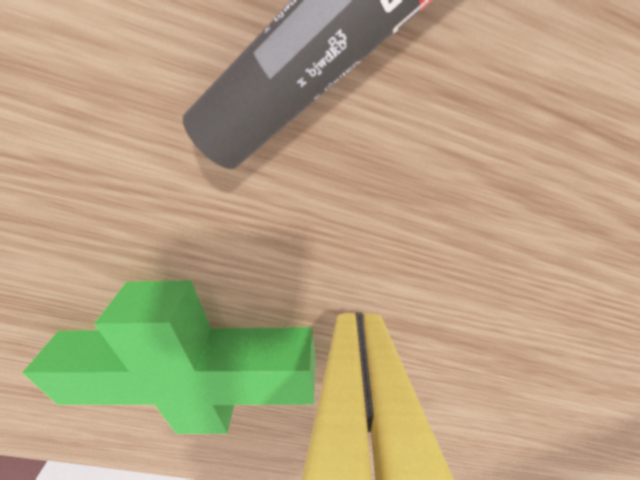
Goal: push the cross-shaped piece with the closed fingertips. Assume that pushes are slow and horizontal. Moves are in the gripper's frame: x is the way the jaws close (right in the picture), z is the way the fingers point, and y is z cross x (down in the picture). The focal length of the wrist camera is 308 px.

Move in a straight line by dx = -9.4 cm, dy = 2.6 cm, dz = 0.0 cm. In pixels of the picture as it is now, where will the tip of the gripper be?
(115, 361)

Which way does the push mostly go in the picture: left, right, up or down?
left

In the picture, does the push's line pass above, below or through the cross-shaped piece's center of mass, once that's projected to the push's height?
Above it

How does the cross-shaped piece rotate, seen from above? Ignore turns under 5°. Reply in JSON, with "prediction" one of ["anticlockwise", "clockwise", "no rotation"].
{"prediction": "anticlockwise"}
